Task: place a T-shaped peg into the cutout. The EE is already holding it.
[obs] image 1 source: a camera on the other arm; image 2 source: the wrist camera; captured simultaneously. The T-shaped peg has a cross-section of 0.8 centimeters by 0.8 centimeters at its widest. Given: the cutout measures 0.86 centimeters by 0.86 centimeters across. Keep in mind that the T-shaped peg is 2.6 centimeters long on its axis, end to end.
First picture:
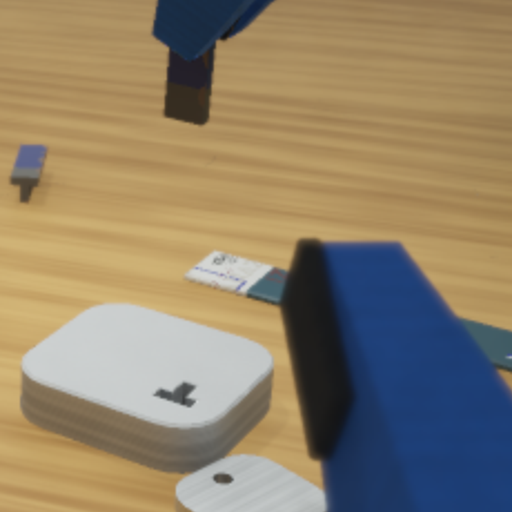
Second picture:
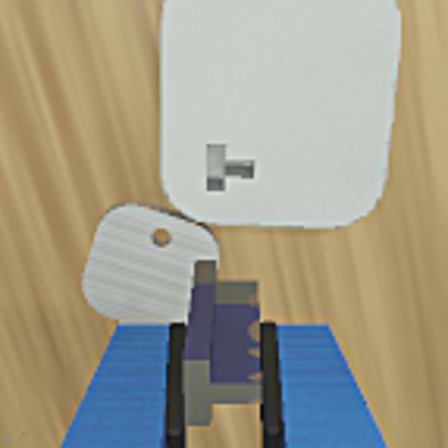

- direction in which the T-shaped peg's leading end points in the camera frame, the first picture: [-0.02, 0.89, 0.46]
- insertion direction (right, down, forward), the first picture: [-0.01, 0.91, 0.42]
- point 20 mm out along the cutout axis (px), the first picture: (187, 305)
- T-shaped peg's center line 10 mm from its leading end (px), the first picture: (196, 64)
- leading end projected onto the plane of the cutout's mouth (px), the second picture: (225, 162)
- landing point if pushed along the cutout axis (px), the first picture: (173, 392)
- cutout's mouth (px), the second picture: (230, 169)
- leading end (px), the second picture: (227, 289)
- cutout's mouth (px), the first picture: (181, 391)
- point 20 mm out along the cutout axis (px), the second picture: (231, 202)
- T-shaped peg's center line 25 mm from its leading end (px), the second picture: (222, 388)
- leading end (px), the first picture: (192, 114)
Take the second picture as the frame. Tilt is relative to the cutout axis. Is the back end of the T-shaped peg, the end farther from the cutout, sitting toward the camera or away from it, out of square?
Away from it
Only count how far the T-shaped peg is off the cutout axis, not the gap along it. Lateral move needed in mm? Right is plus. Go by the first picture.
2 mm
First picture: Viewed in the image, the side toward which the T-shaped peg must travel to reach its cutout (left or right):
Right
